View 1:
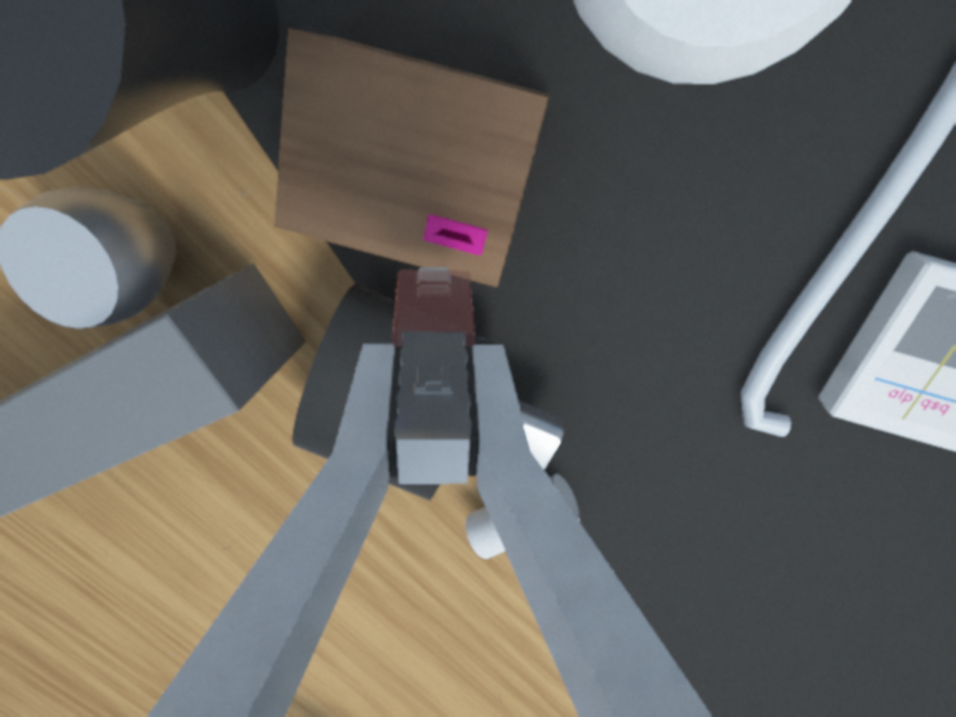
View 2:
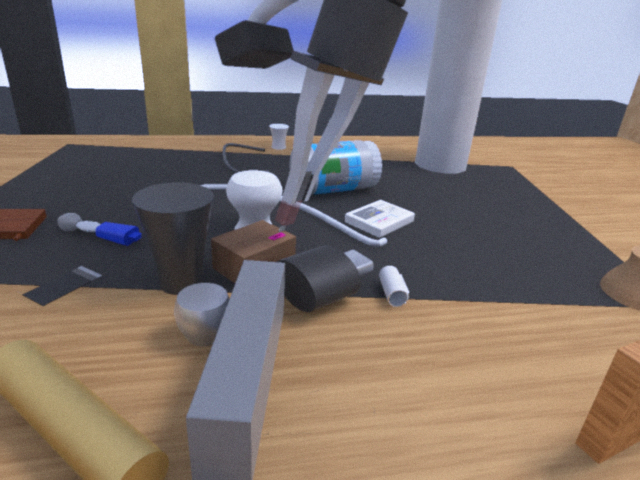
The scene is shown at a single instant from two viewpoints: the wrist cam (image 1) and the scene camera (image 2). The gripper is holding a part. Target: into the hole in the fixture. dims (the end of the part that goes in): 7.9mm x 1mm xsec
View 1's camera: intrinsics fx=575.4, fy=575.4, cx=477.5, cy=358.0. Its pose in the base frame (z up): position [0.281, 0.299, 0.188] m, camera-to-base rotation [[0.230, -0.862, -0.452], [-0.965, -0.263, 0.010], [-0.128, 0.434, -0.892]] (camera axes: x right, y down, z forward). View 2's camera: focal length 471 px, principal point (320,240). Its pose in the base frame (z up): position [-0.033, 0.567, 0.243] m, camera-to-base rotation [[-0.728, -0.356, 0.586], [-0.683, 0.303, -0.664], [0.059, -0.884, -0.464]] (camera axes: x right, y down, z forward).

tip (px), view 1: (434,269)
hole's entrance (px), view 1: (454,235)
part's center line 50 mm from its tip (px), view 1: (433,418)
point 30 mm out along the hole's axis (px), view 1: (429,272)
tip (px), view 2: (280,231)
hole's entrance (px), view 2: (277,235)
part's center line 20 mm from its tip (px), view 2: (288,211)
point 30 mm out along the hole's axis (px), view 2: (277,204)
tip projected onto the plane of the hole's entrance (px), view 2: (280,239)
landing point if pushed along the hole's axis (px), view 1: (440,259)

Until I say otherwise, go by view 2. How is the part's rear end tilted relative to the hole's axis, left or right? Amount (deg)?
right, 17 degrees

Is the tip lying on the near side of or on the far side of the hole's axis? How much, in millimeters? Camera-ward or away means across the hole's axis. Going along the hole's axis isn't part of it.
near side, 6.5 mm

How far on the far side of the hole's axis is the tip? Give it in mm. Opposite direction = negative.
-6.5

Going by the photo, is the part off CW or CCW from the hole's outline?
It's off 10° CCW.

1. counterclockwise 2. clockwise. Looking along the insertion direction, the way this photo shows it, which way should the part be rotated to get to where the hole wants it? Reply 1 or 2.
2
